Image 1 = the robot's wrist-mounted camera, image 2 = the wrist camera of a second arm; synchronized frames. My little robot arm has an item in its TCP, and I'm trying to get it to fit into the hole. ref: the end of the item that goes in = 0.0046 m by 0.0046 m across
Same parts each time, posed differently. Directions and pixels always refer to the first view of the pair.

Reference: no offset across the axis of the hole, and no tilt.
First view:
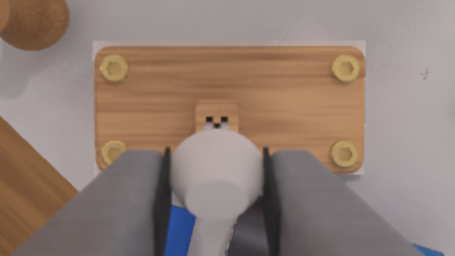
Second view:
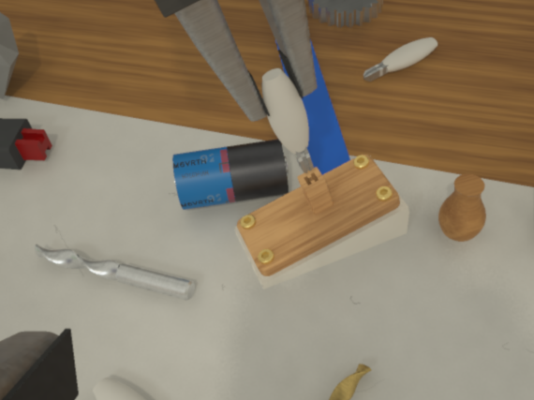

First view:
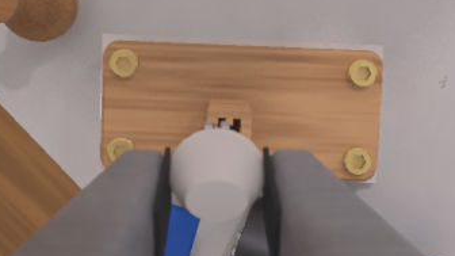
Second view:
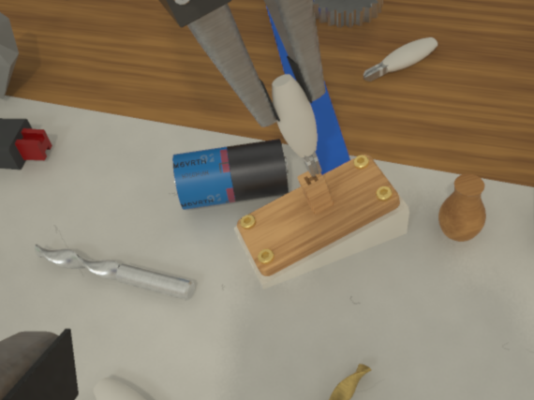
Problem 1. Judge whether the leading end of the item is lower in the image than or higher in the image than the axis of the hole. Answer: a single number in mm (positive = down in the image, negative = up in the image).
0
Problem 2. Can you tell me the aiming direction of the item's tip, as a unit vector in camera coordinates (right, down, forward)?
[0.00, -0.06, 1.00]
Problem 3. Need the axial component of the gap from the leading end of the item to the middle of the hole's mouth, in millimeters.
2
